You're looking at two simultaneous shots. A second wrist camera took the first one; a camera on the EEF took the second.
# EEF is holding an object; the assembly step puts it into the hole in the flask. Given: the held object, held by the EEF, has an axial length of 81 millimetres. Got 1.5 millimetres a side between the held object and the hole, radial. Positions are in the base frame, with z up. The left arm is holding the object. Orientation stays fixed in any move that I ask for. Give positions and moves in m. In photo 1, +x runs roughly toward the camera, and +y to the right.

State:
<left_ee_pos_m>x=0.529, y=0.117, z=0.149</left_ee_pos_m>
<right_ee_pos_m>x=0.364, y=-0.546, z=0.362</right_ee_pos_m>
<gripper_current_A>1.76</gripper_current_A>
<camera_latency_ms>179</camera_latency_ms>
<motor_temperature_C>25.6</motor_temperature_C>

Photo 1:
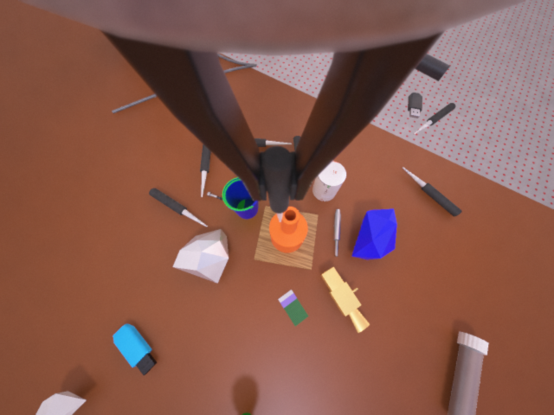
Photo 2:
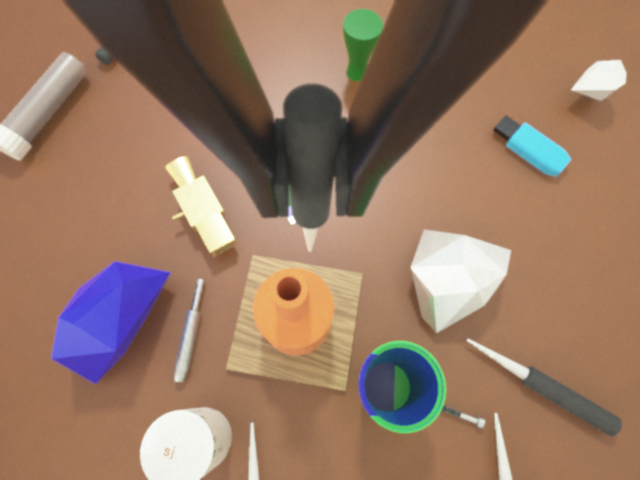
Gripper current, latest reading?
1.76 A
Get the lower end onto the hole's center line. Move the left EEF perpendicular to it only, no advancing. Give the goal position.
x=0.519, y=0.125, z=0.149
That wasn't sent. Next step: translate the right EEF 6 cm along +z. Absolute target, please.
x=0.364, y=-0.546, z=0.422
